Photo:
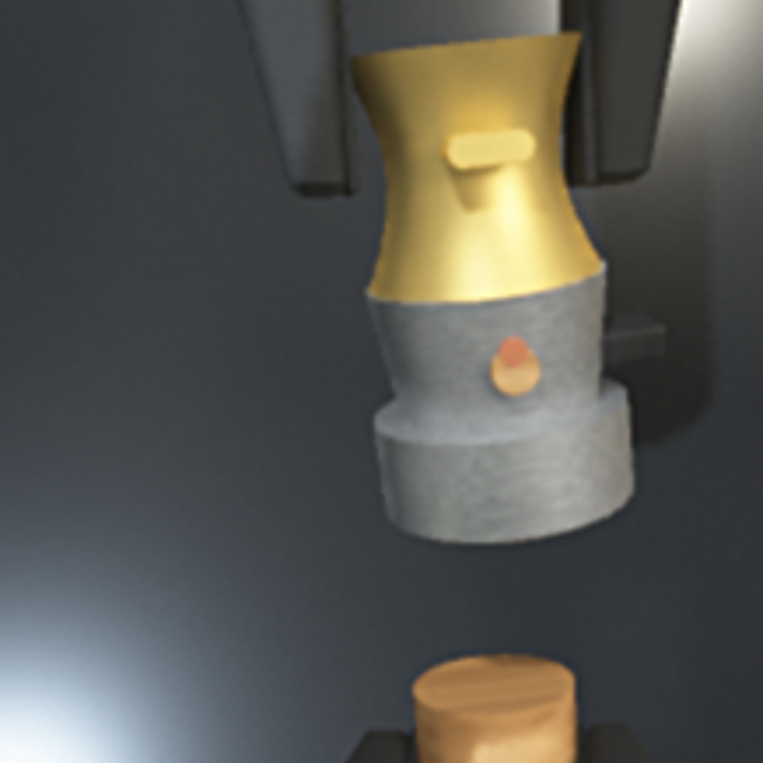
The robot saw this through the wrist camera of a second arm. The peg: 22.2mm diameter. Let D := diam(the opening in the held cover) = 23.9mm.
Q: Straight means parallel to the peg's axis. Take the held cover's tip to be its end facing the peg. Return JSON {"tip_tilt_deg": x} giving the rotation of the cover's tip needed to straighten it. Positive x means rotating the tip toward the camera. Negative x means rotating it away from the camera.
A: {"tip_tilt_deg": 7}
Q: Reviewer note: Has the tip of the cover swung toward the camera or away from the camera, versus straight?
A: The tip has swung 7° away from the camera.
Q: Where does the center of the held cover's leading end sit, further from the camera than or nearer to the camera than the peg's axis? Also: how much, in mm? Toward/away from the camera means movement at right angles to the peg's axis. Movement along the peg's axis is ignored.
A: further, 0.2 mm
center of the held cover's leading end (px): [510, 495]
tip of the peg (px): [493, 683]
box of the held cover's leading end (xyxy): [387, 455, 633, 544]
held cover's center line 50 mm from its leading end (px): [466, 109]
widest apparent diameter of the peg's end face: 160 px
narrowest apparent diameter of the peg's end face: 59 px
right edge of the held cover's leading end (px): [633, 482]
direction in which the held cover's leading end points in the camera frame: [0.10, 0.94, 0.32]
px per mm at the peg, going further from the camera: 2.7
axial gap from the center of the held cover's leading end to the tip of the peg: 26.3 mm
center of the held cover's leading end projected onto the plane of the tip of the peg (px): [519, 681]
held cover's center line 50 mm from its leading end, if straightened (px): [491, 109]
